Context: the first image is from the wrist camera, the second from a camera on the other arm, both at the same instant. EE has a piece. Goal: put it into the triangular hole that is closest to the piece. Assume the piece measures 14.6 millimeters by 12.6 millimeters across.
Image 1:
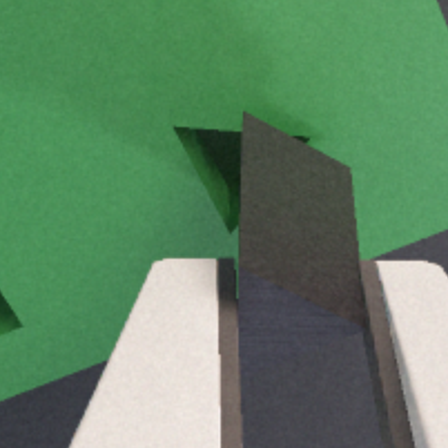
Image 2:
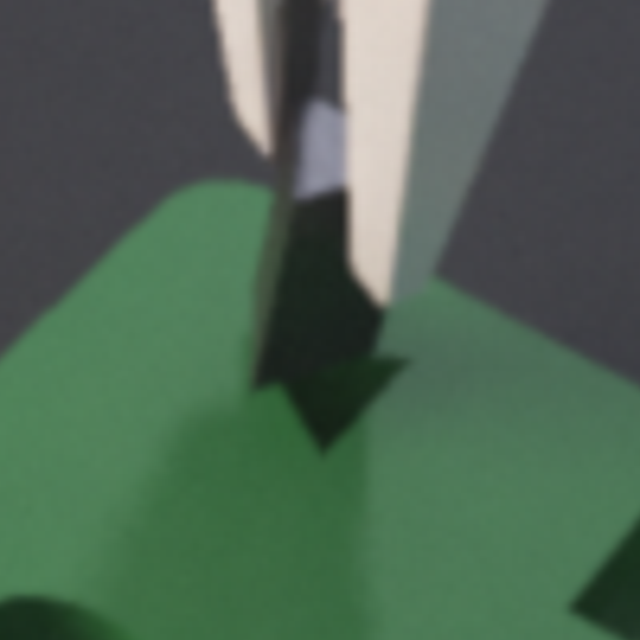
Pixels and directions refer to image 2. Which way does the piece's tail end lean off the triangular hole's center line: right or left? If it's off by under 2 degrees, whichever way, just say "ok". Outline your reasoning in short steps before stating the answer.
Leading end at [293, 343]
20 mm back along its center line: [326, 205]
If it were straight, that would be at [304, 205]
The difference has a component of 21.5 px right
At about 10.48 px/mm, that's 21.5 / 10.48 = 2.1 mm
Its tail end leans asin(2.1 / 20) = 6° that way, so its leading end points left
So: Right

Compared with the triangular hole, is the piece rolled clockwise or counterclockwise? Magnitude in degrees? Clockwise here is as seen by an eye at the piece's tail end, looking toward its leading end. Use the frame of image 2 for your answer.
Clockwise, 26 degrees

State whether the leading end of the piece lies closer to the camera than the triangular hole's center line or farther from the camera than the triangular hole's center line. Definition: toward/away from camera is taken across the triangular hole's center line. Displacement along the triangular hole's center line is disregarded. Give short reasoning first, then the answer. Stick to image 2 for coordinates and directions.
Image 2: leading end at [293, 343], triangular hole at [330, 386]
Image 1: leading end at [277, 165], triangular hole at [238, 167]
Let g be the gap along the axis, d the offset away from image 2's camera, and s the offset to the right in image 2
s ≈ -4.1 mm
In image 2 it looks 3.9 mm out along the axis: 0.65 g + 0.76 d + 0.01 s = 3.9
In image 1 it looks 4.5 mm across the axis (right is positive): 0.79 d - 0.61 s = 4.5
Solving: g = 3.1 mm, d = 2.5 mm
So: Farther

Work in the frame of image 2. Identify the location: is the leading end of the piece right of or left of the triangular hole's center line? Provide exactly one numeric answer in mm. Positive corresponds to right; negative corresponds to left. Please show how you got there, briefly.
Leading end at [293, 343], triangular hole at [330, 386]
Gap along the axis ≈ 3.1 mm
Pushed straight in, it lands at [291, 363]
Its miss has a component of 40.5 px left
Scale that way ≈ 9.97 px/mm
Offset = 40.5 / 9.97 = 4.1 mm
So: -4.1

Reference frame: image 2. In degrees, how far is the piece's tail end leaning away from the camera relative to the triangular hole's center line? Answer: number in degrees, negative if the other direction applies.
+1

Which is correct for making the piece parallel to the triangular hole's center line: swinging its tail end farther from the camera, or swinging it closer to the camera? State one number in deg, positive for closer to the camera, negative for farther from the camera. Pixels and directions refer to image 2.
+1

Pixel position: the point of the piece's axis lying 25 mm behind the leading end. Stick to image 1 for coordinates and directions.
[279, 308]

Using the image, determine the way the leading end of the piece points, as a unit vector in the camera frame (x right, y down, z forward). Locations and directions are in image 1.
[0.02, -0.56, 0.83]

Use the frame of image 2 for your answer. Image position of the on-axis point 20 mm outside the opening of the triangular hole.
[343, 251]

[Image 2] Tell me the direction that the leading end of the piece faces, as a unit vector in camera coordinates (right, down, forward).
[-0.08, 0.76, 0.65]

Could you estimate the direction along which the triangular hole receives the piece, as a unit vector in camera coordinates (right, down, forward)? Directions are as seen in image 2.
[0.03, 0.76, 0.65]

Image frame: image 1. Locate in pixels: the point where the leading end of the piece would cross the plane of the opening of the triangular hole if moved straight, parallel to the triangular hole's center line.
[276, 152]

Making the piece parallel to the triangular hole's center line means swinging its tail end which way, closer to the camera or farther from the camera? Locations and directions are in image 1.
Closer

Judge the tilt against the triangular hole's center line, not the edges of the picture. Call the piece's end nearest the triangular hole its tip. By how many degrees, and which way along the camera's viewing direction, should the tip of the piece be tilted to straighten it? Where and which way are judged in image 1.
5° away from the camera
